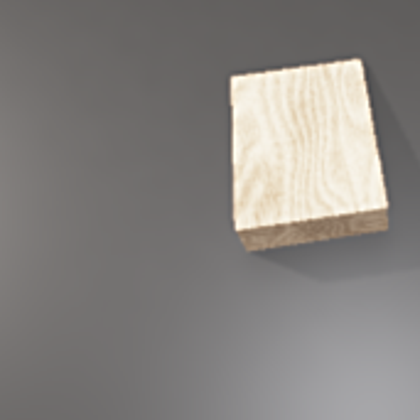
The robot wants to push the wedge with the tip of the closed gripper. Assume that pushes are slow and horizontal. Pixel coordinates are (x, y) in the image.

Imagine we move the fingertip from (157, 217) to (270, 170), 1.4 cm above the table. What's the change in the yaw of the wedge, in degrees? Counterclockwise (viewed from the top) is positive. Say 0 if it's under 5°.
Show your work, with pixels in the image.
In the image, it goes mostly right.
The center of mass is at (307, 165). Projected to the push's height, it's at (305, 156).
The push's line passes through the center of mass.
Pushing right, through the center of mass, slides it with almost no turn.
Answer: 0
